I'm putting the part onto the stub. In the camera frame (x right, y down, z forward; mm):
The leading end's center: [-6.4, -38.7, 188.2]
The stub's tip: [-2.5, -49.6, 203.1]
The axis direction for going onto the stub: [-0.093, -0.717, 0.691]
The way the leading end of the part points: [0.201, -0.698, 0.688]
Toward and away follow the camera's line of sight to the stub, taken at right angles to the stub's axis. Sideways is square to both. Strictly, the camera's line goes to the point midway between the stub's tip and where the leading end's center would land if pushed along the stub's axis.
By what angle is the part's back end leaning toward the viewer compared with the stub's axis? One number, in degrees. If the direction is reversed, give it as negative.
2
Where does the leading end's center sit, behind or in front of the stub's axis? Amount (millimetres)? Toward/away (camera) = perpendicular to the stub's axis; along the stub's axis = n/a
in front, 3.6 mm
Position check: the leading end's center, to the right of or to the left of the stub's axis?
left
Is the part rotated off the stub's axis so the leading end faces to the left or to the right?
right
